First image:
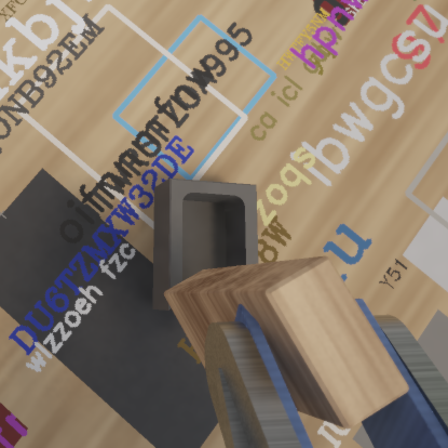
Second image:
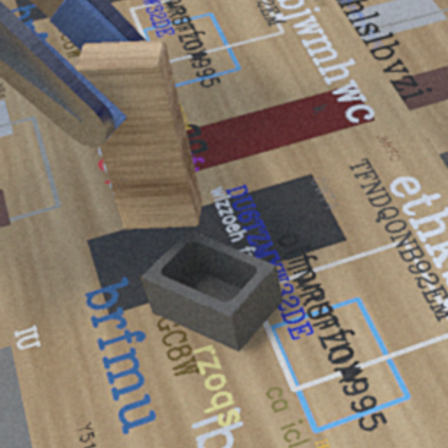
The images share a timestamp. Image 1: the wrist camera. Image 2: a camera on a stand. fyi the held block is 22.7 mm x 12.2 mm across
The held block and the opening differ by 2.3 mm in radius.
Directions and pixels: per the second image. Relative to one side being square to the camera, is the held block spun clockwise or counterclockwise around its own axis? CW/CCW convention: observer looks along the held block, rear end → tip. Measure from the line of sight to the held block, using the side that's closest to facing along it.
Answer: clockwise
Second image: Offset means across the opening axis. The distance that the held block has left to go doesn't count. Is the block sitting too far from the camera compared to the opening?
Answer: Yes
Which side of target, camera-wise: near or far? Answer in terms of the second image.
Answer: Far.
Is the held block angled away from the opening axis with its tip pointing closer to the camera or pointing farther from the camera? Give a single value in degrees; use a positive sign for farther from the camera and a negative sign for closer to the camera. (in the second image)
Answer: 0
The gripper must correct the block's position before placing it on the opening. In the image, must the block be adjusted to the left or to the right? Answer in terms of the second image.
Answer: To the right
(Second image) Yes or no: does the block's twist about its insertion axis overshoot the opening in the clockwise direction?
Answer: No
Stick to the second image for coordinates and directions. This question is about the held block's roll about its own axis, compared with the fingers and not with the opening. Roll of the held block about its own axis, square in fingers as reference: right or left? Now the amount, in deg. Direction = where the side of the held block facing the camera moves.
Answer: 25° right
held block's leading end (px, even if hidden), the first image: [207, 323]
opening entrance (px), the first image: [214, 245]
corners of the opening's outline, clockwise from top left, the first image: [182, 191], [244, 196], [246, 302], [182, 297]
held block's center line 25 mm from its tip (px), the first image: [247, 328]
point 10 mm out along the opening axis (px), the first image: [227, 243]
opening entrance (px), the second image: [209, 270]
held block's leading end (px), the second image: [164, 215]
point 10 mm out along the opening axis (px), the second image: [203, 248]
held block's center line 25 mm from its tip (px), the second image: [147, 154]
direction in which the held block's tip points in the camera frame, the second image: [0.01, 0.72, 0.70]
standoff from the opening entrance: 10.6 mm
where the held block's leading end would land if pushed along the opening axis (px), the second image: [170, 239]
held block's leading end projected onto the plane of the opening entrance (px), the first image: [194, 322]
